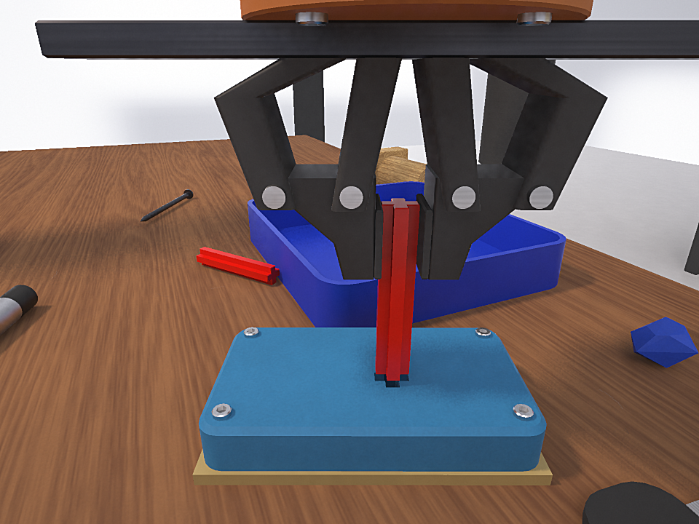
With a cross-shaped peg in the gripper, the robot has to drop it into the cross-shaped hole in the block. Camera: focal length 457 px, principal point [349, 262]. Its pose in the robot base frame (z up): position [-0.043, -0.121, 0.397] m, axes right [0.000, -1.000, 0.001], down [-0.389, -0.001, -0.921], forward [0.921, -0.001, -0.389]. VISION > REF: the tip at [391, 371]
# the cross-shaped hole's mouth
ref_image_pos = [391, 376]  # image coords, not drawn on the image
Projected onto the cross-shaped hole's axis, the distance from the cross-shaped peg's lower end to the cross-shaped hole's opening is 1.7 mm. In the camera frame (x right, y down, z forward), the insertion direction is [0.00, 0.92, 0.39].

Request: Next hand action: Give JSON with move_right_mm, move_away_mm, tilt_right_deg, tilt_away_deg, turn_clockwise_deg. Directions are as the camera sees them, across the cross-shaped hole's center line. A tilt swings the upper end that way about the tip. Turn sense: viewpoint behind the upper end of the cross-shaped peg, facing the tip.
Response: {"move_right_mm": 0.0, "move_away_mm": -0.1, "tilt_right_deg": 0, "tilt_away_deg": 0, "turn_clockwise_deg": 0}
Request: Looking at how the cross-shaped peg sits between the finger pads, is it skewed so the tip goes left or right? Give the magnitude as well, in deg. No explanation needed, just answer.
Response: 0°
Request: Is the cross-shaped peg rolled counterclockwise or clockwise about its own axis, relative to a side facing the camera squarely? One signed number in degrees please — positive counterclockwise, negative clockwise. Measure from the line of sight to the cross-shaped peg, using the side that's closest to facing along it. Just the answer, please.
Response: +7
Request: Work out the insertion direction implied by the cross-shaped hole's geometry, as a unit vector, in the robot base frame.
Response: [0.00, 0.00, -1.00]
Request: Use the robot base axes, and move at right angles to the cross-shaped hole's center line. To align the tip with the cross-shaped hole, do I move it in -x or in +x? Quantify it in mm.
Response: -x, 0.1 mm
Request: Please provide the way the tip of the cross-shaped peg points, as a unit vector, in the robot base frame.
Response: [0.00, 0.00, -1.00]
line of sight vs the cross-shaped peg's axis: 54°
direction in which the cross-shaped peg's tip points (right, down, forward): [0.00, 0.92, 0.38]
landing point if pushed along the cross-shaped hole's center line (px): [391, 376]
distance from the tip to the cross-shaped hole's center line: 0.1 mm
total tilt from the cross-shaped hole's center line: 0°
